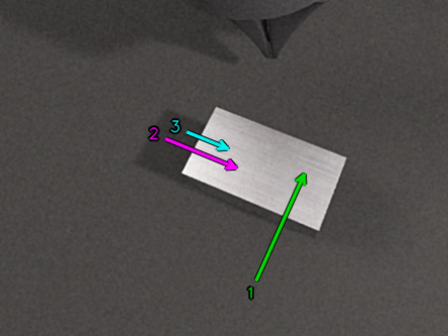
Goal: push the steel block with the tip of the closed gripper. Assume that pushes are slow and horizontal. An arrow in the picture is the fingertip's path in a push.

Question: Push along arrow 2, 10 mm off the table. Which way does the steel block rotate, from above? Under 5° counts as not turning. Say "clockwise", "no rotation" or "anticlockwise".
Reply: no rotation
